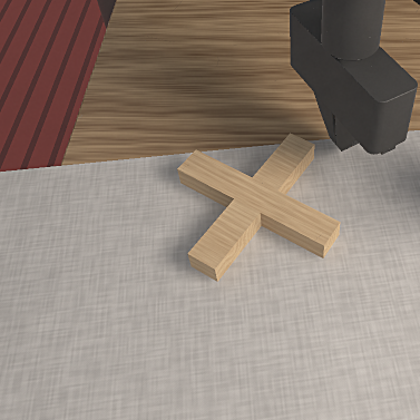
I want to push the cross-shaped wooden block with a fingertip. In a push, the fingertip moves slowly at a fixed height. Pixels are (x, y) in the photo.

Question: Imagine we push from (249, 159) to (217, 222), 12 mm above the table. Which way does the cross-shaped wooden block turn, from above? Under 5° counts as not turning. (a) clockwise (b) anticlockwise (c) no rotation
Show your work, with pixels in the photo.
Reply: In the photo, it goes mostly down.
The center of mass is at (256, 201).
The push's line passes left of the center of mass.
Pushing down, left of the center of mass, turns it counterclockwise.
Answer: b
